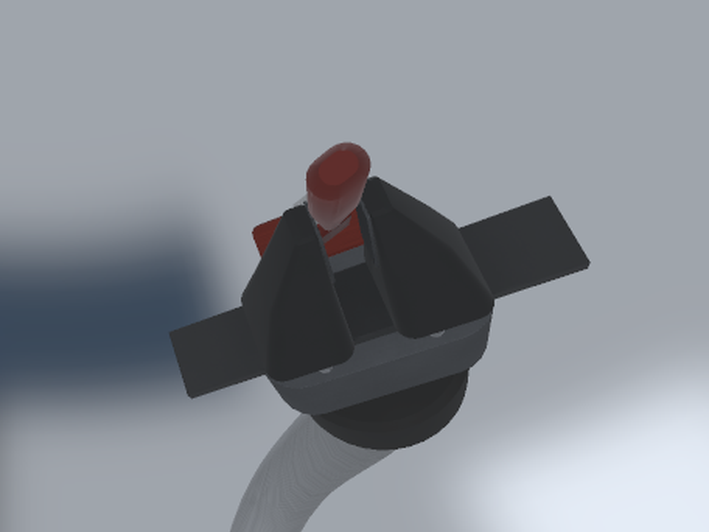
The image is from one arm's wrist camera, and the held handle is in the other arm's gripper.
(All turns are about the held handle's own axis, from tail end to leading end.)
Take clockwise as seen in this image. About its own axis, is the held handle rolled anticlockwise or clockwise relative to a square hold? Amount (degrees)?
anticlockwise, 18°
